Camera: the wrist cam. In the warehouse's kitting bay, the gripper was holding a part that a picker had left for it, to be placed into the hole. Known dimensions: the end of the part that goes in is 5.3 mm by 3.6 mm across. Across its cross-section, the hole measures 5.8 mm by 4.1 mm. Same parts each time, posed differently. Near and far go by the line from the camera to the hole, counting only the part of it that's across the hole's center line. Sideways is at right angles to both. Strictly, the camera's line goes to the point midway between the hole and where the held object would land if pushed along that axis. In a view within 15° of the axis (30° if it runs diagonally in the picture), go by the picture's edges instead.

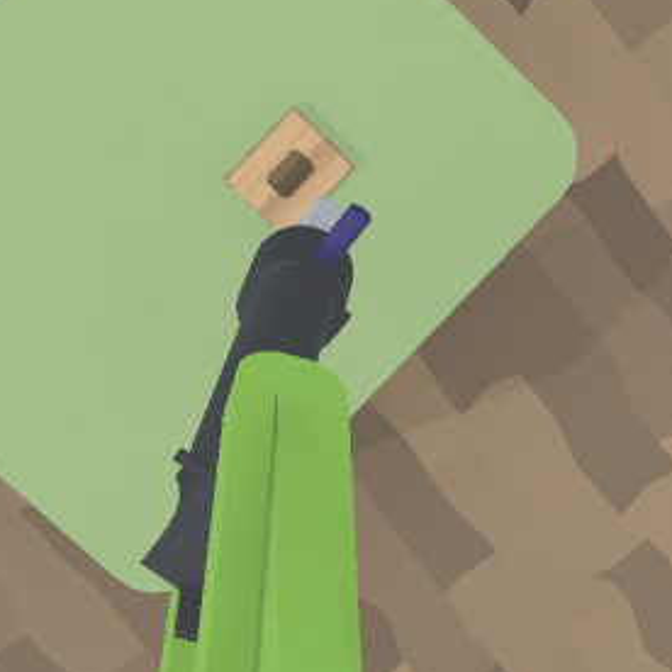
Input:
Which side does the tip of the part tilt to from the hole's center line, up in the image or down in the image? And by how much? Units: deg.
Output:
Up, 15°
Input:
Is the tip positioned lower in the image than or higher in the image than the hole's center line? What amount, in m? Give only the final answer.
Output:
Lower, 0.0029 m
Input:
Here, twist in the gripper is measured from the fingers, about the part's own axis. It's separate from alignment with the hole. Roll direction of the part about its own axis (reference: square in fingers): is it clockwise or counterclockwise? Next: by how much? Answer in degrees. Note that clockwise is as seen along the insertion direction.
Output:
Clockwise, 19°
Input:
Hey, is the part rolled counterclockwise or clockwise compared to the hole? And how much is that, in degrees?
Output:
Counterclockwise, 9°

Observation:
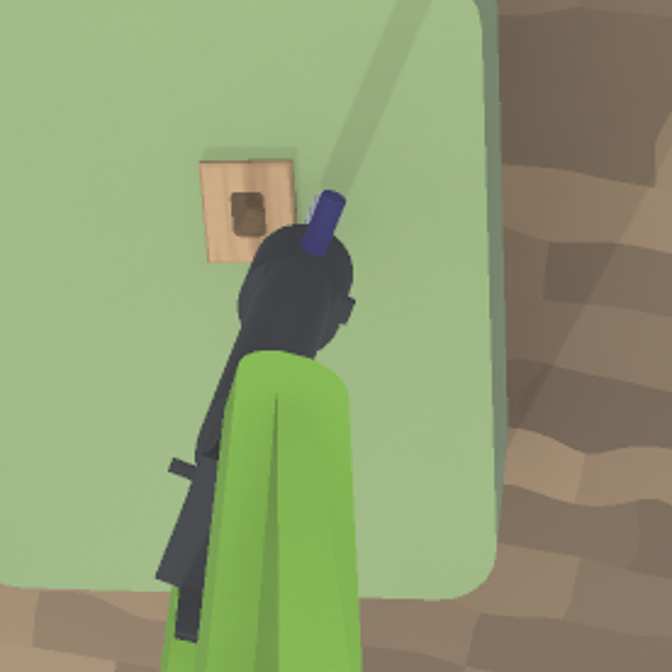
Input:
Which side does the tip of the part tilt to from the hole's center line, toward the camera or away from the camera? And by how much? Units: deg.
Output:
0°
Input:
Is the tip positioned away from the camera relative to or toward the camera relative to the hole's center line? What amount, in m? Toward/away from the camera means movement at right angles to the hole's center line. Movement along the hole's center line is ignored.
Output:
Toward, 0.0038 m
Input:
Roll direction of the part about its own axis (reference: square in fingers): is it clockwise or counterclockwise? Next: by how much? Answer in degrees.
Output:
Clockwise, 4°
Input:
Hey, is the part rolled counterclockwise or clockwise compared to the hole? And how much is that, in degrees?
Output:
Clockwise, 24°

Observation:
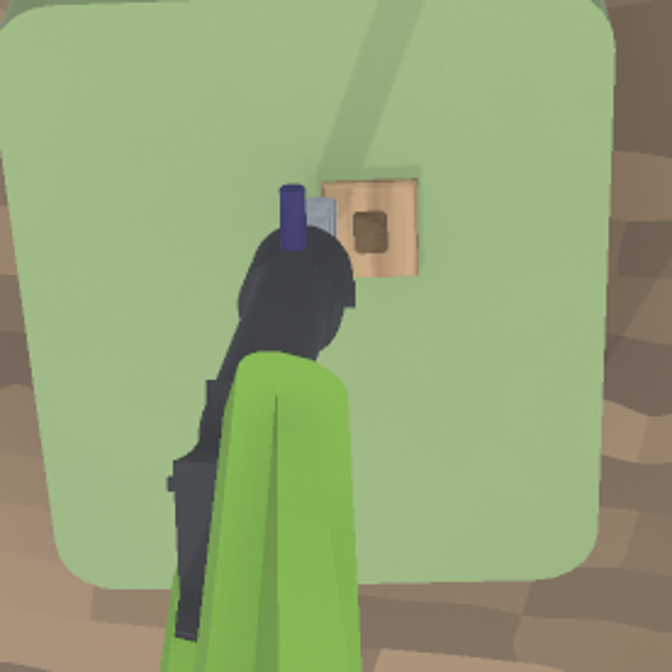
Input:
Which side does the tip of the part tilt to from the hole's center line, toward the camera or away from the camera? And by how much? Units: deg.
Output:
Away, 6°
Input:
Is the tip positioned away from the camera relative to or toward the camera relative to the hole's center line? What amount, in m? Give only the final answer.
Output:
Toward, 0.0024 m
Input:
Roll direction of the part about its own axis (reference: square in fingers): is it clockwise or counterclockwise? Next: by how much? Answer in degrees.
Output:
Counterclockwise, 17°
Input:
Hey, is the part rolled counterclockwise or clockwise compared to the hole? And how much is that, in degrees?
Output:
Clockwise, 1°

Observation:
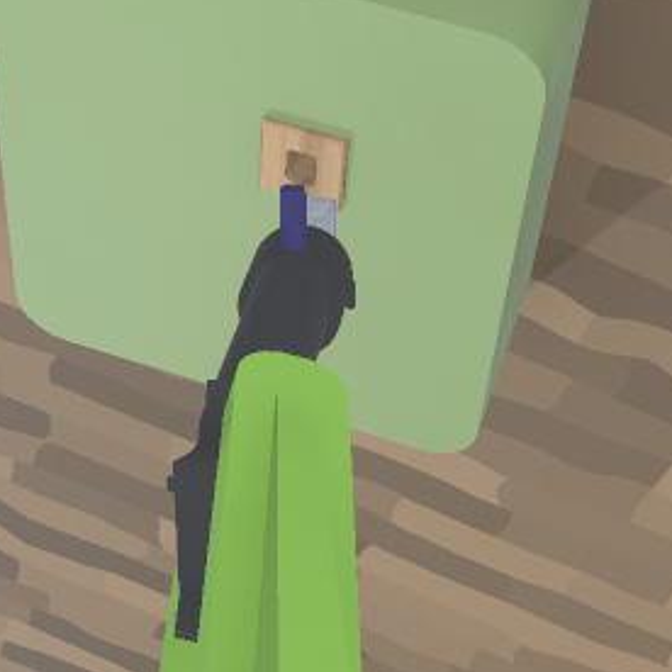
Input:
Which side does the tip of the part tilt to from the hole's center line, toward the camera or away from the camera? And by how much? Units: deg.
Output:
Away, 27°
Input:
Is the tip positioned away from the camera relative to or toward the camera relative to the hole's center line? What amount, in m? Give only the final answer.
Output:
Toward, 0.0092 m
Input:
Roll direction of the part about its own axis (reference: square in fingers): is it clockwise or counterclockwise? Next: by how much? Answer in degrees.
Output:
Counterclockwise, 17°
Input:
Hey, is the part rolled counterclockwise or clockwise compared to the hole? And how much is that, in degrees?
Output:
Counterclockwise, 10°

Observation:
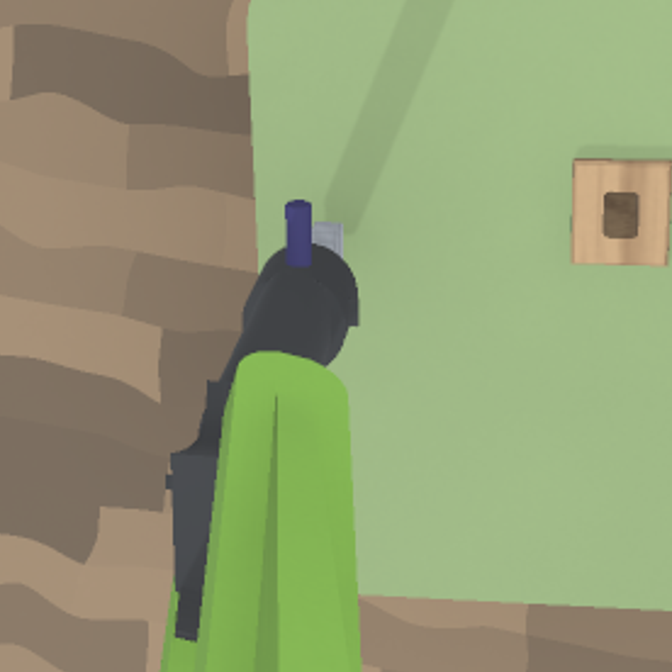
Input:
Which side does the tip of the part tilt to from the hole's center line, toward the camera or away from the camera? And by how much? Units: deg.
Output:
Away, 3°
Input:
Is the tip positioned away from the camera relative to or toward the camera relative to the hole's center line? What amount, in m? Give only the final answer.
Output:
Away, 0.0091 m
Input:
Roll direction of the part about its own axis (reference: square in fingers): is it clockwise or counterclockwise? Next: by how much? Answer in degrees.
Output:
Counterclockwise, 17°
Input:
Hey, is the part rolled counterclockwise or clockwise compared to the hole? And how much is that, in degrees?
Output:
Clockwise, 1°

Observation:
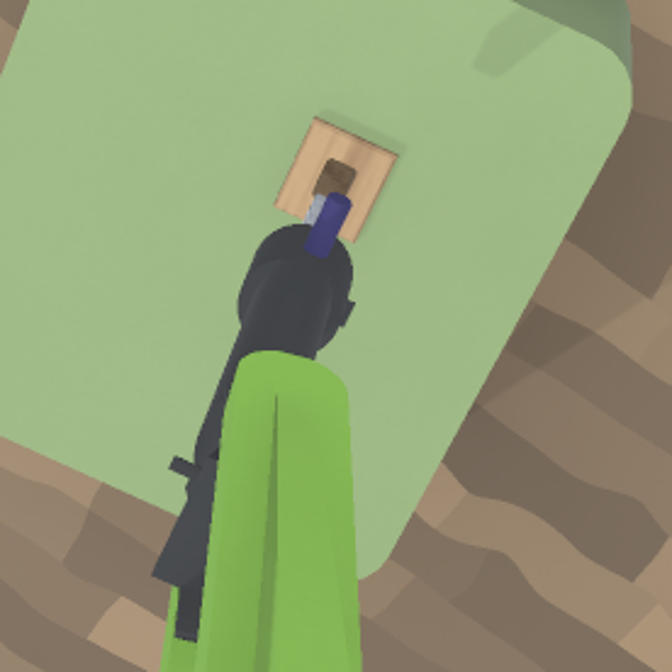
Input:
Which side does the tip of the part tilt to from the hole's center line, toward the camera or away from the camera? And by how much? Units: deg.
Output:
0°
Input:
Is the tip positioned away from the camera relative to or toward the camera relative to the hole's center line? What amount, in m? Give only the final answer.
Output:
Away, 0.0001 m
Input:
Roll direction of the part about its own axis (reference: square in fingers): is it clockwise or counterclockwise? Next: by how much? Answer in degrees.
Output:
Clockwise, 7°
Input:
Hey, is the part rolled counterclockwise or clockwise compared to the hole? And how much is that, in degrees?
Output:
0°

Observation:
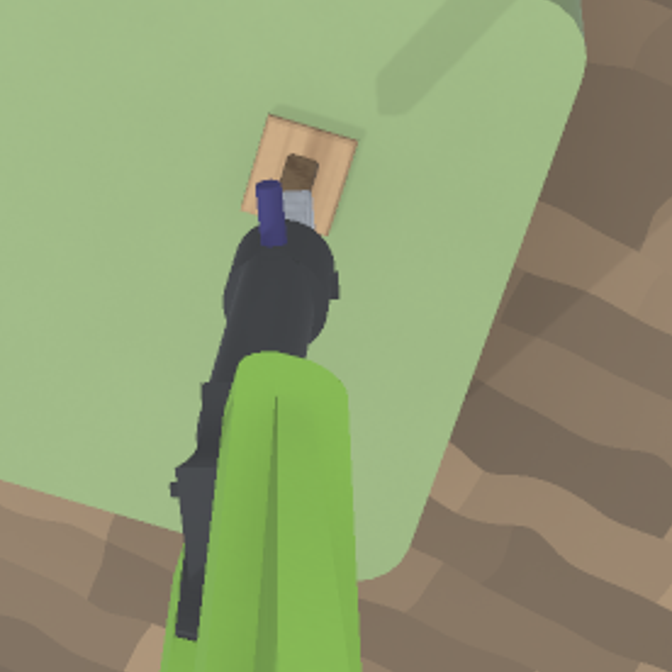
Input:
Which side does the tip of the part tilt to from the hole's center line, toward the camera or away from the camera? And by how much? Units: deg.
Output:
0°
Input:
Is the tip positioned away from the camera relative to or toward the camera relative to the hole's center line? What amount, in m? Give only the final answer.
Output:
Away, 0.0013 m
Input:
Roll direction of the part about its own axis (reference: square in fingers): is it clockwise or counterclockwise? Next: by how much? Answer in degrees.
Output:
Counterclockwise, 21°
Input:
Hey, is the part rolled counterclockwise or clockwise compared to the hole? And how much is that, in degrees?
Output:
Counterclockwise, 21°

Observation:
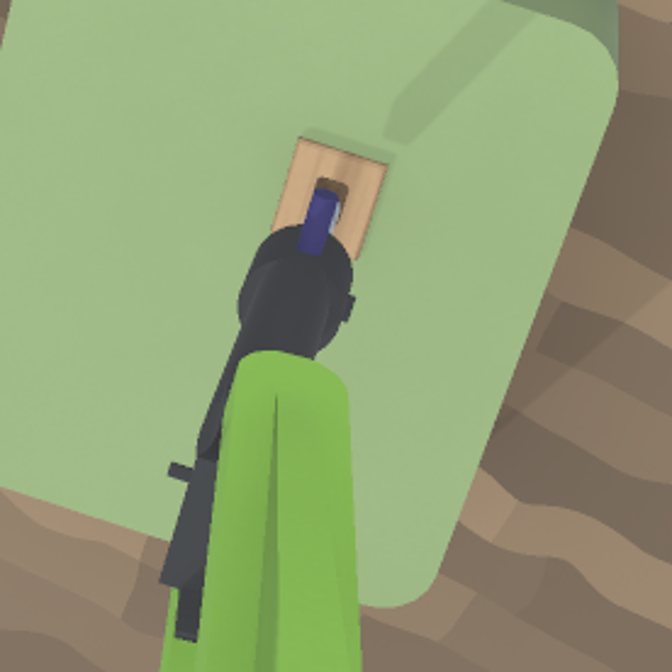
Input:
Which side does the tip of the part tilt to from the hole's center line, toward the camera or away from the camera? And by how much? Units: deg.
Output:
0°
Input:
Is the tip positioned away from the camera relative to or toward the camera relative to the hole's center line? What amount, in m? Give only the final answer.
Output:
0.0000 m
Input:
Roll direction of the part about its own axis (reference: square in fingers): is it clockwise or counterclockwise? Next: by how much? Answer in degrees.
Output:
0°
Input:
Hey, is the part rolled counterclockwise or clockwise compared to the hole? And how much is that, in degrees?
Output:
0°
